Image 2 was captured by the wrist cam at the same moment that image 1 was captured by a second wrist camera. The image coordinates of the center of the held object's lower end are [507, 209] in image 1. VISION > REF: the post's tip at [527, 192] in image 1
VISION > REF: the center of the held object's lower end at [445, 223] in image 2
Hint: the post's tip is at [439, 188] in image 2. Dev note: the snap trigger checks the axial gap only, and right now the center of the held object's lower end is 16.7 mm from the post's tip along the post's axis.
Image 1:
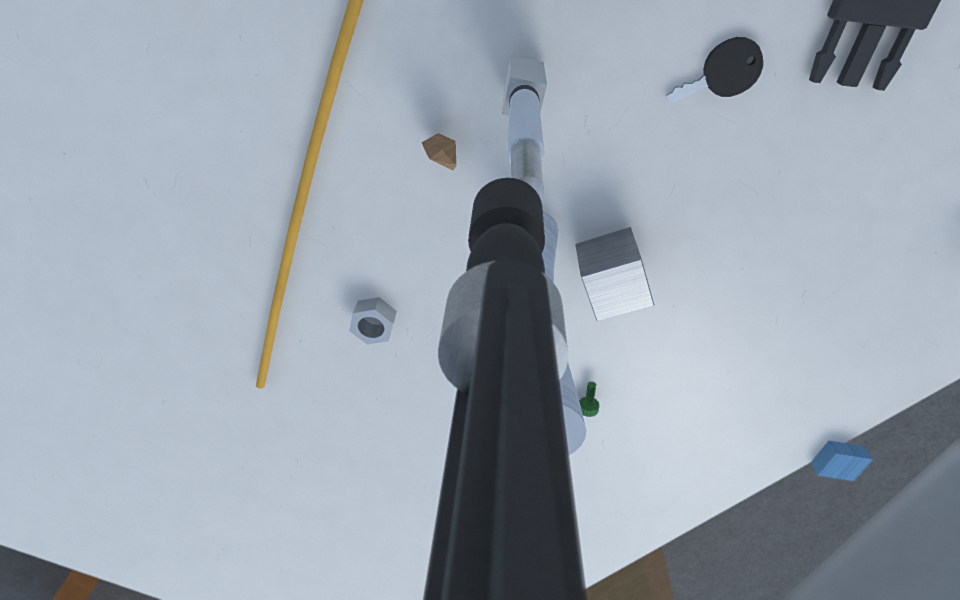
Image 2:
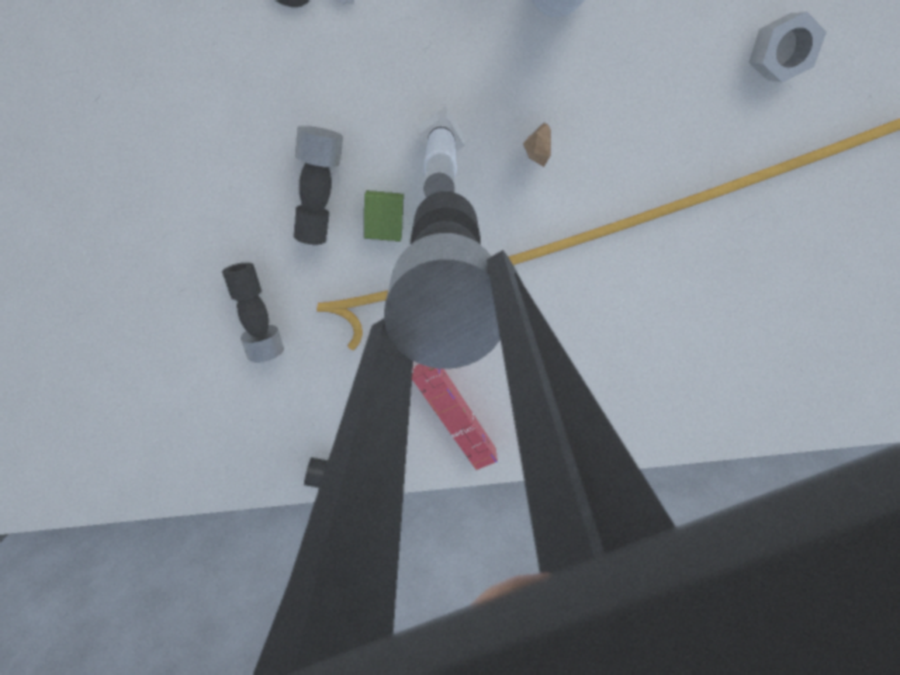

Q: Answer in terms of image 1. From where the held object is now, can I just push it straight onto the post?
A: Not yet. Move the held object 5 mm to the right and 3 mm further from the camera. Then guide it straight on.
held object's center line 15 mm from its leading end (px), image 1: [506, 237]
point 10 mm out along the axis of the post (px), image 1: [527, 207]
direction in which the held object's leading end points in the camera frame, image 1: [0.06, -0.58, 0.81]
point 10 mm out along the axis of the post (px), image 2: [438, 197]
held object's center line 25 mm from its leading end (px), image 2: [445, 253]
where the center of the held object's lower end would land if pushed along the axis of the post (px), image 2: [445, 207]
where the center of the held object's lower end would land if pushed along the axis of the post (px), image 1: [508, 183]
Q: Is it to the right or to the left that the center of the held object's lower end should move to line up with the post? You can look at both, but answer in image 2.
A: left
